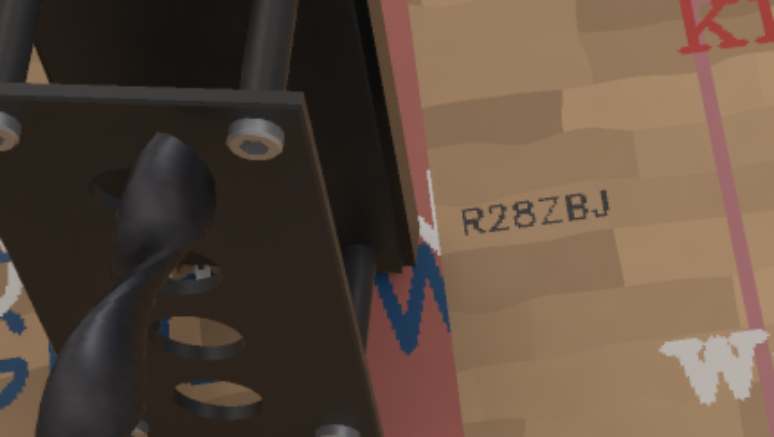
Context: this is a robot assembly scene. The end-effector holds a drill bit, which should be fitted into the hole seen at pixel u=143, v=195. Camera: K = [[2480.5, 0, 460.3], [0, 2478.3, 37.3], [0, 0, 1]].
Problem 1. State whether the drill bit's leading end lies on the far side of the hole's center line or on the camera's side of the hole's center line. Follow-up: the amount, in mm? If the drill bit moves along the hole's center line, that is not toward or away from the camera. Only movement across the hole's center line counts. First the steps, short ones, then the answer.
Leading end at (184, 163), hole at (143, 195)
Gap along the axis ≈ 3.8 mm
Pushed straight in, it lands at (189, 132)
Its miss has a component of 69.6 px towards the camera
Scale that way ≈ 4.43 px/mm
Offset = 69.6 / 4.43 = 15.7 mm
Final answer: 15.7 mm to the camera's side
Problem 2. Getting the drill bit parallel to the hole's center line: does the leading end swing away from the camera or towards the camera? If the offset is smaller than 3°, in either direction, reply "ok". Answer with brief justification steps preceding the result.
If it were straight, the drill bit would be seen about 61° from end-on
It's seen about 52° from end-on
Its rear end leans 61 - 52 = 9° towards the camera, so its leading end points away from the camera
Final answer: towards
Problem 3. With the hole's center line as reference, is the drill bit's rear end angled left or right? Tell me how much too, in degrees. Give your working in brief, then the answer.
Leading end at (184, 163)
30 mm back along its center line: (97, 391)
If it were straight, that would be at (142, 425)
The difference has a component of 49.3 px left
At about 10.27 px/mm, that's 49.3 / 10.27 = 4.8 mm
Its rear end leans asin(4.8 / 30) = 9° that way, so its leading end points right
Final answer: 9° left
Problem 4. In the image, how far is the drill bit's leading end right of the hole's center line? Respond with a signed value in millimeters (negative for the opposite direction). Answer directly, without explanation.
+3.7
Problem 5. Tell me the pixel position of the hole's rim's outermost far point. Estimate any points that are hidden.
(139, 220)
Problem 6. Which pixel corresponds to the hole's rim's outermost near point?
(147, 169)
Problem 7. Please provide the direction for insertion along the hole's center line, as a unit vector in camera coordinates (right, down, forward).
[0.08, -0.84, 0.54]
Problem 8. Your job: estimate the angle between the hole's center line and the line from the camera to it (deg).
62
